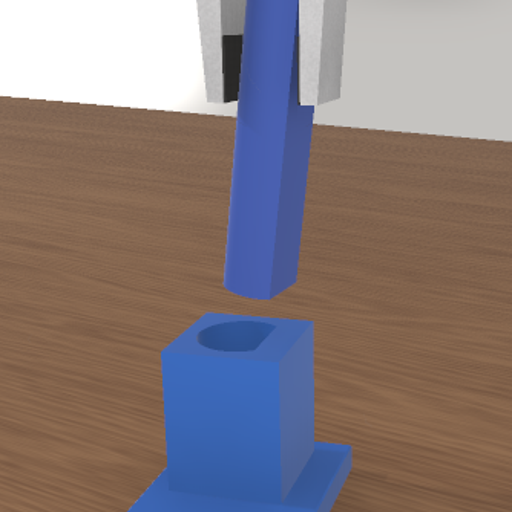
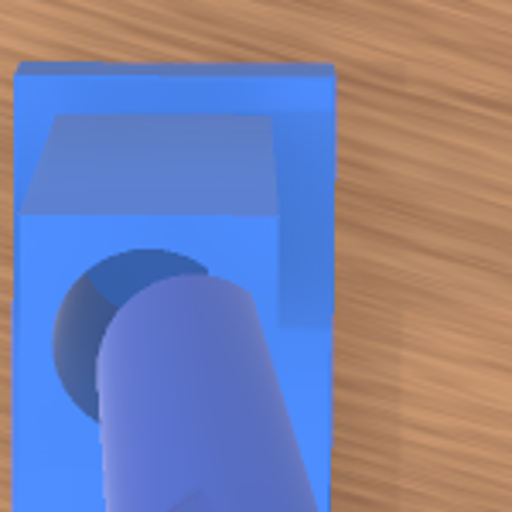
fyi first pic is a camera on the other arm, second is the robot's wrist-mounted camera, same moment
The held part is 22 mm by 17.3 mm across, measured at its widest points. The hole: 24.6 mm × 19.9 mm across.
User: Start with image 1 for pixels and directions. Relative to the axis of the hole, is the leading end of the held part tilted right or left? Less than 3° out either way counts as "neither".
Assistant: left
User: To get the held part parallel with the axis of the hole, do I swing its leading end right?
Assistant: yes
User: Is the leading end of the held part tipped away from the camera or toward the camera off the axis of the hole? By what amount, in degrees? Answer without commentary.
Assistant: away, 2°
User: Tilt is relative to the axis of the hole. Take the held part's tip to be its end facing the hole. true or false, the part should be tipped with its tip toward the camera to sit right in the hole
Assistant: true
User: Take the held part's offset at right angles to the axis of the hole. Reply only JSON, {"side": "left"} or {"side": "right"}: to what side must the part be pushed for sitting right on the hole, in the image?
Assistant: {"side": "left"}
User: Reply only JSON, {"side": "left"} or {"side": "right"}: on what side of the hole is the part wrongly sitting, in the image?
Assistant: {"side": "right"}
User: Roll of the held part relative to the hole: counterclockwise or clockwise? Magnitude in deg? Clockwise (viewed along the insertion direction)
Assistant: clockwise, 7°
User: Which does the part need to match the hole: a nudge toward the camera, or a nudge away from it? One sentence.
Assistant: It needs a nudge toward the camera.
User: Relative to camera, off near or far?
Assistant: Far
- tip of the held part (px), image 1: (262, 285)
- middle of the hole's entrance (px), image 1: (240, 335)
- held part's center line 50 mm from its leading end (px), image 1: (279, 109)
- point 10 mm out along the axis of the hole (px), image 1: (239, 302)
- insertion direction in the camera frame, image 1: [-0.01, 0.96, 0.28]
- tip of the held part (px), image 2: (189, 364)
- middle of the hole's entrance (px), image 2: (148, 342)
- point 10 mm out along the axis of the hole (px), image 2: (143, 380)
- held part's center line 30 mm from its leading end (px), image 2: (217, 505)
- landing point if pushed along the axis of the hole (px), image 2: (192, 313)
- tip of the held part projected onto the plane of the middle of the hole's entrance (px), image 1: (264, 332)
